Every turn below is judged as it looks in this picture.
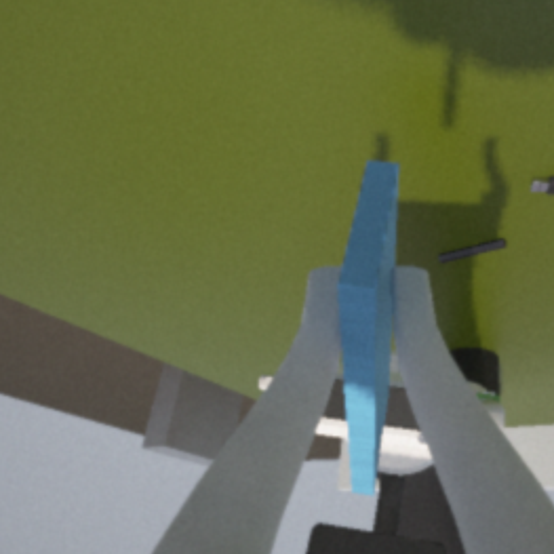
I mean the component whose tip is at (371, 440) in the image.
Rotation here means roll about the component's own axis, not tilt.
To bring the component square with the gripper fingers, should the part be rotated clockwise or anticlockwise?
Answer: anticlockwise
